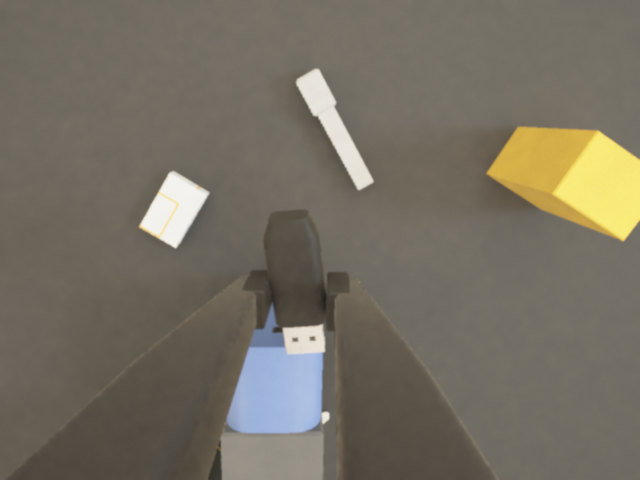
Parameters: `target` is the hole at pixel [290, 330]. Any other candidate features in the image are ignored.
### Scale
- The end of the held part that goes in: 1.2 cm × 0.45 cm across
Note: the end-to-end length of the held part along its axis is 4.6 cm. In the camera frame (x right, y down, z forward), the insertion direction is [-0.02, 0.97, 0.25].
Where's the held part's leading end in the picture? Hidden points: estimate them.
[306, 349]

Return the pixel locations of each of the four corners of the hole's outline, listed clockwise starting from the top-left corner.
[273, 327], [306, 327], [307, 332], [272, 332]

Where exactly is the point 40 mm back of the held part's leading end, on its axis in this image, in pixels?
[291, 235]

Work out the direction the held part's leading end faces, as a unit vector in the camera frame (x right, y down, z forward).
[0.09, 0.89, 0.45]

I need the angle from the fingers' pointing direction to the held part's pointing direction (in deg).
78°

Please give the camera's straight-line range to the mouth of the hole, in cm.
18.0 cm

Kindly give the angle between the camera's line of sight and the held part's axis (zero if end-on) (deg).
51°

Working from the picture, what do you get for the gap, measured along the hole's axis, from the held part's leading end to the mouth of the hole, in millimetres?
5 mm

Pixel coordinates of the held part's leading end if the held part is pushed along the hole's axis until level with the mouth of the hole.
[305, 363]

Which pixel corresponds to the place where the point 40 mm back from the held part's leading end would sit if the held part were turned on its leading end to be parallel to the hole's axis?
[308, 225]

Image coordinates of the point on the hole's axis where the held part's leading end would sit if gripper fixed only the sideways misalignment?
[290, 317]

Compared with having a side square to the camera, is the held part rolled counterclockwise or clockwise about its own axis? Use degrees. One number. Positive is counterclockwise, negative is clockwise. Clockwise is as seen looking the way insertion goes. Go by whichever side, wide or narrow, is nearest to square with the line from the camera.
-7

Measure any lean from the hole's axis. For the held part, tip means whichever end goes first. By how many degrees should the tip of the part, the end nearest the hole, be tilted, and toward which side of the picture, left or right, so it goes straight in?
7° to the left

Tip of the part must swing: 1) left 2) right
1

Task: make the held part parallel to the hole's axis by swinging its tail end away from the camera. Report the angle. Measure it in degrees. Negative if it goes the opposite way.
12

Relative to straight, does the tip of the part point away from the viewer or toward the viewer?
away

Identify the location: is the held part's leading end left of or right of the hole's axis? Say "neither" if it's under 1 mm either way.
right

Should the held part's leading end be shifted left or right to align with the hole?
left

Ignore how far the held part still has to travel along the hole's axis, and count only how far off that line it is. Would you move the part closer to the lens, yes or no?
No

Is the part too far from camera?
No
